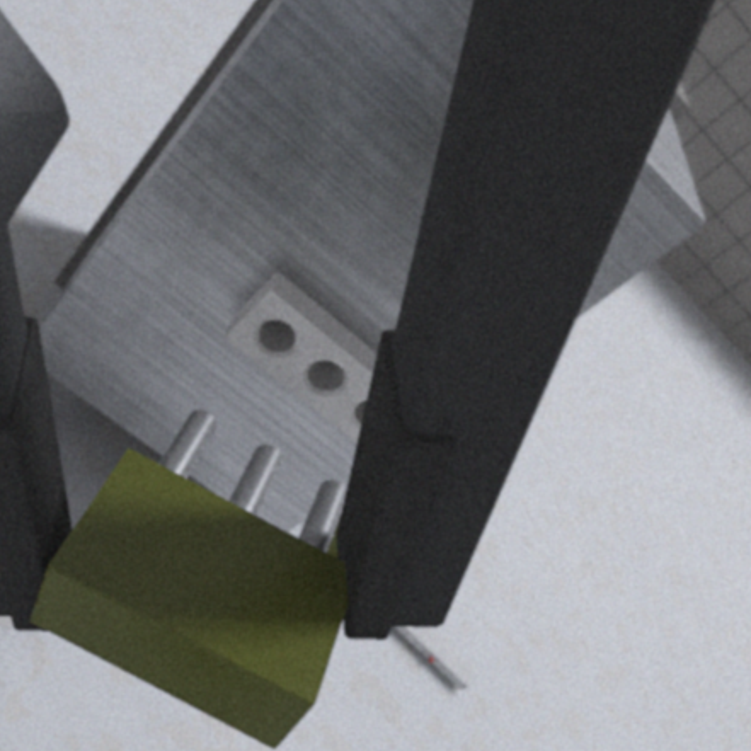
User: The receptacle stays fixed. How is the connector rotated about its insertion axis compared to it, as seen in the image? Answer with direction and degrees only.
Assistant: counterclockwise 17 degrees
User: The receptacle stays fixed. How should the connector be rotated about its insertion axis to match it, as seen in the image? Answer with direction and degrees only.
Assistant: clockwise 17 degrees
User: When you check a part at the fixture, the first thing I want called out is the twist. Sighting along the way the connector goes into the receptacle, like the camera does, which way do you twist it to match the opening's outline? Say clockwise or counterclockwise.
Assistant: clockwise
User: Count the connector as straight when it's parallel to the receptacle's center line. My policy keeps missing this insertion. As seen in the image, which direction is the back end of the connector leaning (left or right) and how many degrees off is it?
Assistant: Left, 7 degrees
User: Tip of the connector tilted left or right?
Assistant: Right
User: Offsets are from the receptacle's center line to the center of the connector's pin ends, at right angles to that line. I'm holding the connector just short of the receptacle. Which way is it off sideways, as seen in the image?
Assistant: Left.
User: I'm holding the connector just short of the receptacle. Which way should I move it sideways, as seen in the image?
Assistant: Right.
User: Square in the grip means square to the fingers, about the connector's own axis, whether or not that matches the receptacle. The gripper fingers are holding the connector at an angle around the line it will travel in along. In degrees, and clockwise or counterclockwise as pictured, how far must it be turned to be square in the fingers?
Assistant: 19 degrees, counterclockwise
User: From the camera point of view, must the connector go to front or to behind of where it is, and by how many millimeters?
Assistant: To behind, 3.2 mm
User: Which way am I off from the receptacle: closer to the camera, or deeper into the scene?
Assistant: Closer to the camera.
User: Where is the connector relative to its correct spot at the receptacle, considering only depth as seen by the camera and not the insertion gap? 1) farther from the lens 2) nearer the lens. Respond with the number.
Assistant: 2
